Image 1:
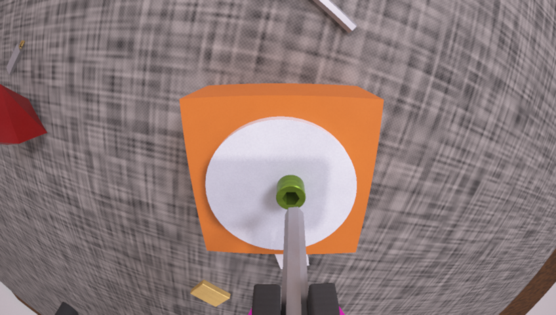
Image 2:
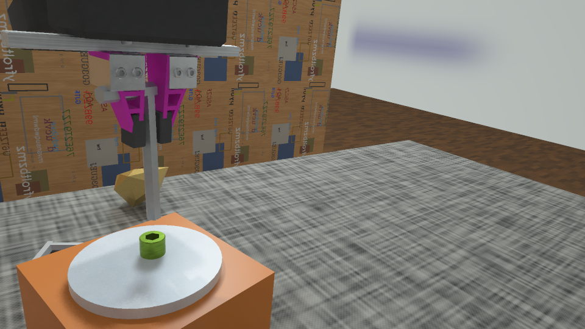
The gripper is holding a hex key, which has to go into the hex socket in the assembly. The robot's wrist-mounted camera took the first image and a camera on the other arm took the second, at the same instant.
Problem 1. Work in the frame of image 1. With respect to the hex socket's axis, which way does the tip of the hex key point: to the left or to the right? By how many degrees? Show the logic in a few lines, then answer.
Tip at [294, 213]
30 mm back along its center line: [294, 262]
If it were straight, that would be at [296, 263]
The difference has a component of 1.5 px to the left
At about 2.85 px/mm, that's 1.5 / 2.85 = 0.5 mm
Its back end leans asin(0.5 / 30) = 1° that way, so its tip points to the right
=> Right, 1°

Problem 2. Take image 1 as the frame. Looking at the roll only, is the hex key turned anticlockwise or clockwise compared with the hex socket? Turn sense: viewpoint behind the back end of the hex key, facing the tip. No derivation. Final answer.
Anticlockwise

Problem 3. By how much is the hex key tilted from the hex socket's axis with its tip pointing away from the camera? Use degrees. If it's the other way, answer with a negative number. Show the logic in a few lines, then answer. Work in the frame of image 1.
If it were straight, the hex key would be seen about 37° from end-on
It's seen about 36° from end-on
Its back end leans 37 - 36 = 1° nearer to the camera, so its tip points further from the camera
=> 1

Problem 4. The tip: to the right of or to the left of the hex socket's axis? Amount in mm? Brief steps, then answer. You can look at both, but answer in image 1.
Tip at [294, 213], hex socket at [290, 198]
Gap along the axis ≈ 12.0 mm
Pushed straight in, it lands at [293, 198]
Its miss has a component of 2.6 px to the right
Scale that way ≈ 2.04 px/mm
Offset = 2.6 / 2.04 = 1.3 mm
=> Right, 1.3 mm
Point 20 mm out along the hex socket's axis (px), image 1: [291, 224]
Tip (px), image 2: [153, 217]
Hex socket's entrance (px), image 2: [152, 236]
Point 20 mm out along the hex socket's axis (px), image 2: [151, 206]
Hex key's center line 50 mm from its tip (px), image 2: [148, 135]
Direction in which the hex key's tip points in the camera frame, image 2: [-0.07, 0.94, 0.33]
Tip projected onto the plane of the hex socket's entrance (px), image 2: [154, 235]
